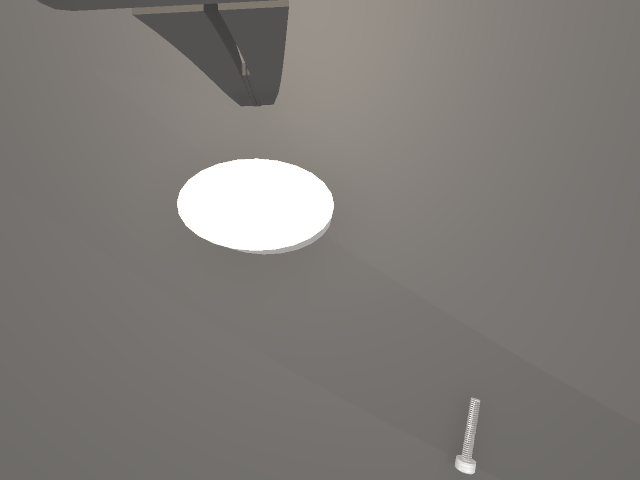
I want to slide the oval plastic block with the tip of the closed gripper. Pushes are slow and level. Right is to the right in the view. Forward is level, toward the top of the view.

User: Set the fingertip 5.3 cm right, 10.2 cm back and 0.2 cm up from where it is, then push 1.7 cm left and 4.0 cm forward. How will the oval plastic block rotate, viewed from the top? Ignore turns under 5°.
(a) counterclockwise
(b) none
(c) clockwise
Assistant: a
